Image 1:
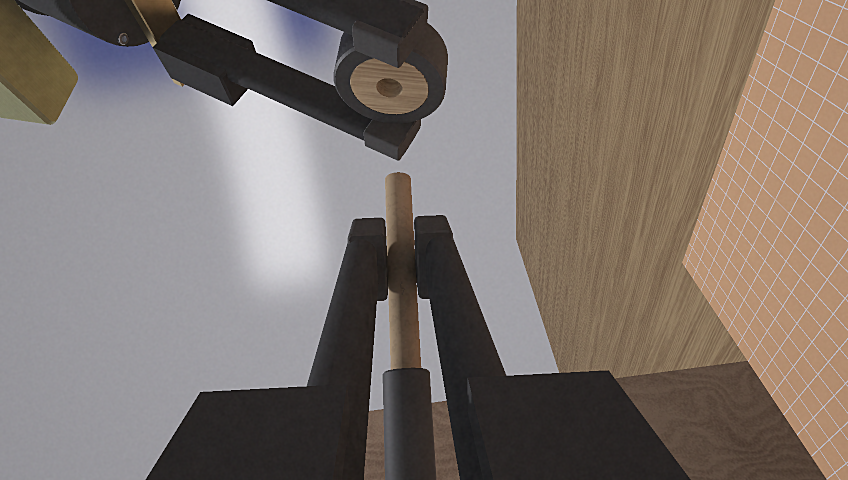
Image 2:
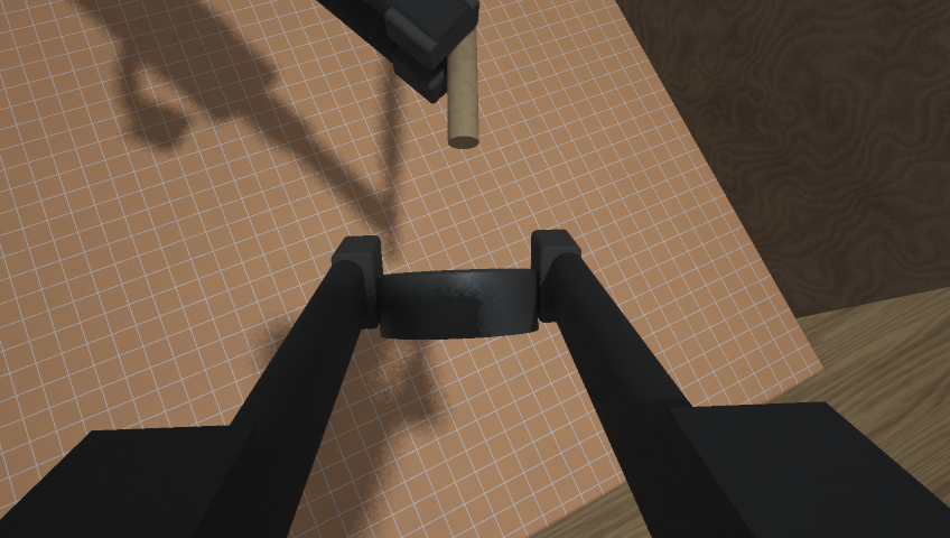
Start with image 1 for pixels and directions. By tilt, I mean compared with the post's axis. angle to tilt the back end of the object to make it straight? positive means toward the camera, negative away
+2°
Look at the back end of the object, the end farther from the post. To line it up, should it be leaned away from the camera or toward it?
Toward it
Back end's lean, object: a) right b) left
a
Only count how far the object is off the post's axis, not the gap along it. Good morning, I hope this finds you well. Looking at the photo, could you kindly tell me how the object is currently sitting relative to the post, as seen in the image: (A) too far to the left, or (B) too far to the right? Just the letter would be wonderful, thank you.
A
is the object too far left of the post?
yes
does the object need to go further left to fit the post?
no
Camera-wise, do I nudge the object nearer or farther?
farther
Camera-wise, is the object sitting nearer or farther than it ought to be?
nearer
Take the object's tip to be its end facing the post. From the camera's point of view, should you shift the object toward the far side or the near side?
The far side
